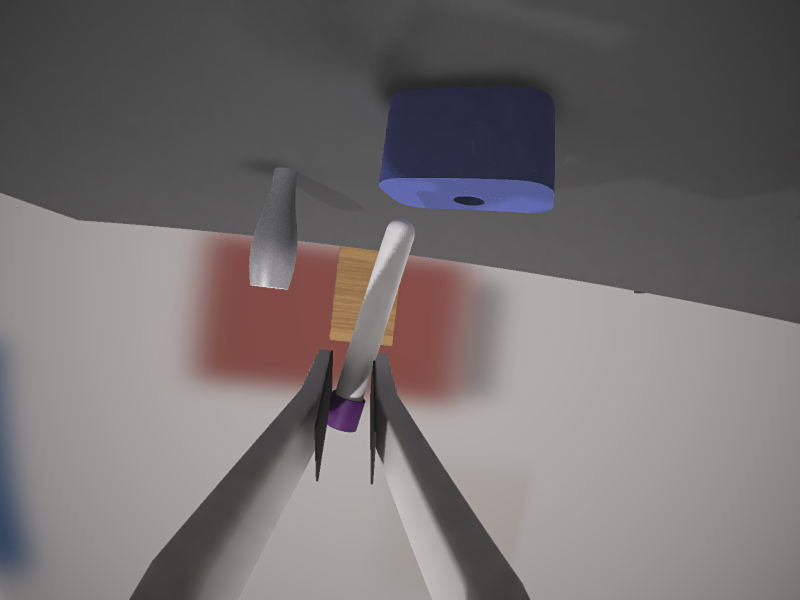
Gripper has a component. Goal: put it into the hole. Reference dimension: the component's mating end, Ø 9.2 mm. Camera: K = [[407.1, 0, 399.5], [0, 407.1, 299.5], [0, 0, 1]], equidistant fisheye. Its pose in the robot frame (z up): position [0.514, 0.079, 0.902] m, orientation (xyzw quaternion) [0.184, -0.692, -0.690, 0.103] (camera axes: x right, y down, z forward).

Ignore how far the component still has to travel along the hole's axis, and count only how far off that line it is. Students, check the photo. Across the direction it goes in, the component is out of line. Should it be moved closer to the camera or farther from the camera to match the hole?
Farther
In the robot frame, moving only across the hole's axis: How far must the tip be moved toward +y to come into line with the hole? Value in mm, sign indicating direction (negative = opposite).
7.7
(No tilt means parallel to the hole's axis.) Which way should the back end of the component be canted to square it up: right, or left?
It should be canted right.
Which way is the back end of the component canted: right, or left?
It's canted left.
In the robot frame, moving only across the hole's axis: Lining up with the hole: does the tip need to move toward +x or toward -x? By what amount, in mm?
-x, 28.0 mm
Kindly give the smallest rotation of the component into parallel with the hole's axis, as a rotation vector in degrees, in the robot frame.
[5, -10, 0]
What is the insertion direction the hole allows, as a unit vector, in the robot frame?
[0.00, 0.00, -1.00]
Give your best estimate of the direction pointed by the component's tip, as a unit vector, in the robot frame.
[-0.17, -0.09, -0.98]
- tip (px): (404, 219)
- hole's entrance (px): (469, 201)
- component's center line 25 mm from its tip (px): (380, 295)
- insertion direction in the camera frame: [0.11, -0.99, 0.03]
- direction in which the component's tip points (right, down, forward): [0.30, -0.95, 0.01]
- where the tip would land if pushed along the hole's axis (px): (409, 177)
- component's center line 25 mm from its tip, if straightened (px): (395, 298)
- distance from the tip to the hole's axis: 29.0 mm
